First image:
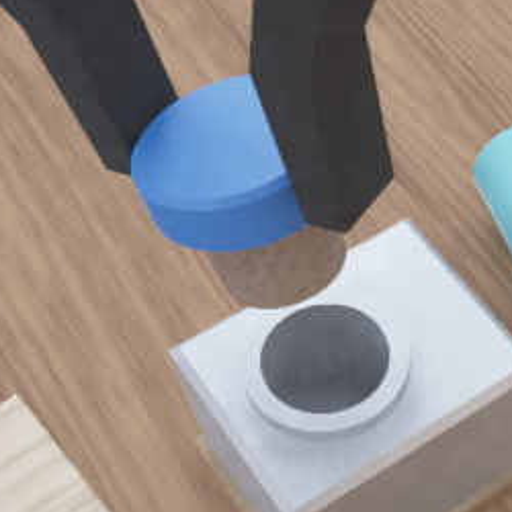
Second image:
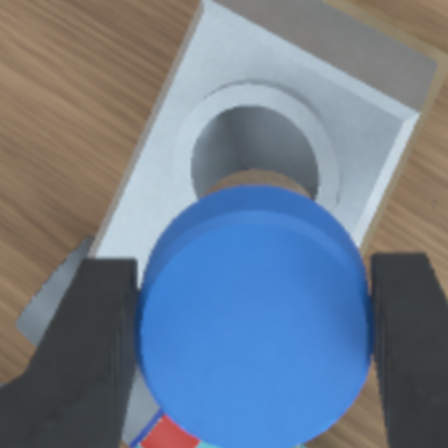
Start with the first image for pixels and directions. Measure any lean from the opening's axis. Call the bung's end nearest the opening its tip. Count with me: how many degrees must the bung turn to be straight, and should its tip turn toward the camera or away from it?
13 degrees, away from the camera.
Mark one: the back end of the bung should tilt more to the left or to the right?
right
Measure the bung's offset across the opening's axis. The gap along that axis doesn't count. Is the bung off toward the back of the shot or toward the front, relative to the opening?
Toward the back
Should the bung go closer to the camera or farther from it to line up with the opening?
Closer
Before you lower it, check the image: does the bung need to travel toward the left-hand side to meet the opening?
No
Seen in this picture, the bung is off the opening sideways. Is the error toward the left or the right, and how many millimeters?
Toward the left, 3.0 mm
